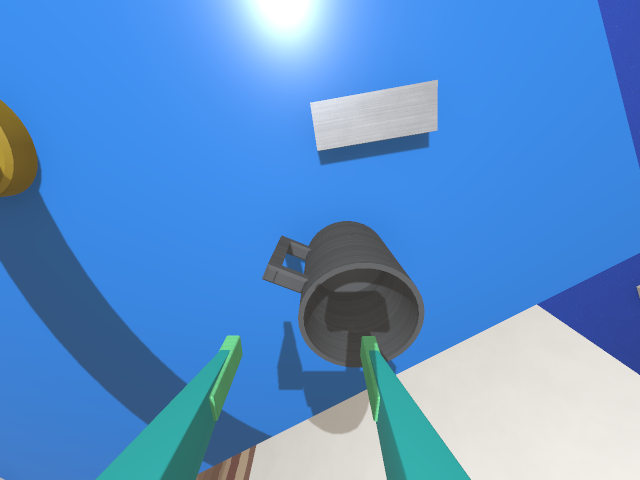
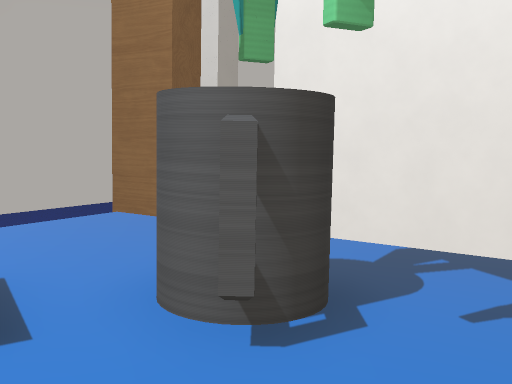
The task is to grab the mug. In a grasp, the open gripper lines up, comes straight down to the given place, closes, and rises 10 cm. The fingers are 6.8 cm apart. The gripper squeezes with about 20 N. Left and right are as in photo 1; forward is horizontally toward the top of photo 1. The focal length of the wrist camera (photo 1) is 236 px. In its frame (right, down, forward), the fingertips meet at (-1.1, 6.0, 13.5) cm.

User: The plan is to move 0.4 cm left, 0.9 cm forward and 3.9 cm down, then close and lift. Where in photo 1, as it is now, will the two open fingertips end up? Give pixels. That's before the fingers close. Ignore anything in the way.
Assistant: (252, 293) and (347, 294)

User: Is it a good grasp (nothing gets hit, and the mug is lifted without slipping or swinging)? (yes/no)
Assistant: yes

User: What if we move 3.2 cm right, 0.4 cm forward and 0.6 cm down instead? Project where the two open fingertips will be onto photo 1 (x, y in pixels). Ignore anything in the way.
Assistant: (297, 331) and (412, 331)

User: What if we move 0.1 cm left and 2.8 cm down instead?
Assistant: (252, 313) and (351, 314)

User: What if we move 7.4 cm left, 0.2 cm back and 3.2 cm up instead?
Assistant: (54, 402) and (206, 402)

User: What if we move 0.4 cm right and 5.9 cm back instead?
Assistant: (258, 416) and (362, 416)

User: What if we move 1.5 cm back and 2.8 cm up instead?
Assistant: (227, 413) and (368, 413)

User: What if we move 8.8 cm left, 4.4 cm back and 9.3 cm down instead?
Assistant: (187, 310) and (255, 310)

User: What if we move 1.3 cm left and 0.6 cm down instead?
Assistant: (223, 337) and (337, 337)
